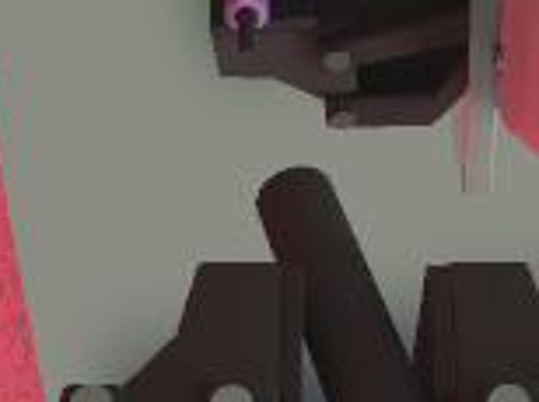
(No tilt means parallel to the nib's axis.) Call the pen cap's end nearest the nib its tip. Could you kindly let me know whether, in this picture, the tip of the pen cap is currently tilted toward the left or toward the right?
The tip is tilted toward the left.

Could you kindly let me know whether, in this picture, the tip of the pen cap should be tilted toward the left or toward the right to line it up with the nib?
The tip should be tilted toward the right.

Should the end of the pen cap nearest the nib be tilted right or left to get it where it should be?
right

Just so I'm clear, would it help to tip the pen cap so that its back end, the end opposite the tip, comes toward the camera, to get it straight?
No

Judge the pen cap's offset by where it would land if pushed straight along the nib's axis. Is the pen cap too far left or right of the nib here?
right

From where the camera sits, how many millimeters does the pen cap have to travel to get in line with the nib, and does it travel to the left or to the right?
5.3 mm, to the left

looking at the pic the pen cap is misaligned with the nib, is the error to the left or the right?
to the right
